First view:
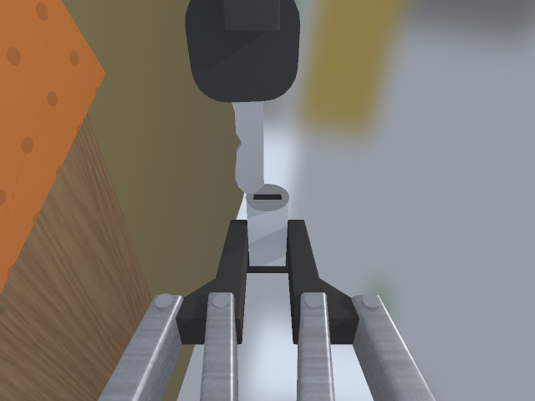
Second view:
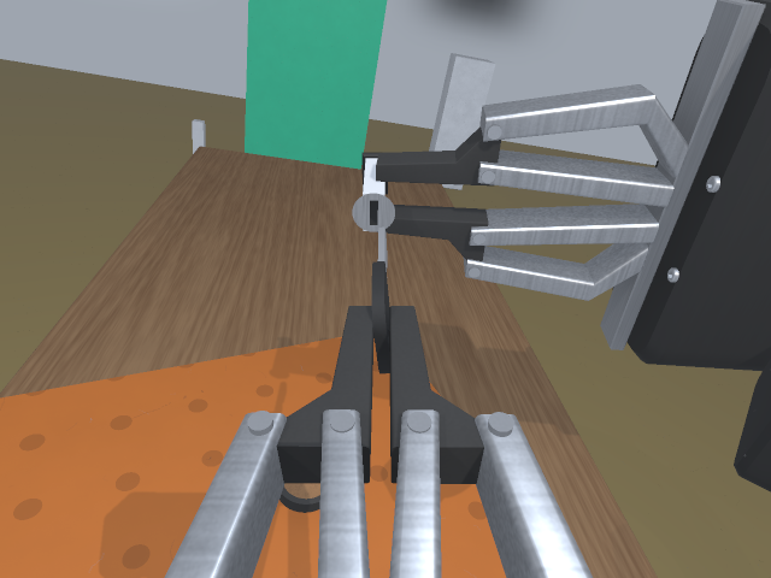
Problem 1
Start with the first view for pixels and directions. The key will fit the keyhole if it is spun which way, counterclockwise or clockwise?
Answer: clockwise
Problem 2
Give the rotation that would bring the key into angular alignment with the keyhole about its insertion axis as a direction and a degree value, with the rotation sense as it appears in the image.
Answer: clockwise 5.4 deg
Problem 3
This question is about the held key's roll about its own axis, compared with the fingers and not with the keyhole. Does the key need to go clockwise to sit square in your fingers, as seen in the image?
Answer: Yes
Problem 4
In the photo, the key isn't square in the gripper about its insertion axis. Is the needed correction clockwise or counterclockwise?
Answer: Clockwise
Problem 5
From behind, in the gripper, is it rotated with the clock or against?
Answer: against
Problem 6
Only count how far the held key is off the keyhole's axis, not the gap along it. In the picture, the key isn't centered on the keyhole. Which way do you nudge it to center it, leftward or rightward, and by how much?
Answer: Rightward, 5.8 mm
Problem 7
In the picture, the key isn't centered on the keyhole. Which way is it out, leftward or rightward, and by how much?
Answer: Leftward, 5.8 mm
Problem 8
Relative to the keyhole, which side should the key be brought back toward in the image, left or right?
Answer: Right
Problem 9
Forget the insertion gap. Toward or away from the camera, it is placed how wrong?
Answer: Too much toward the camera
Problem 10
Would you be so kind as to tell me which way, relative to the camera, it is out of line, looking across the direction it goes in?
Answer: Toward the camera
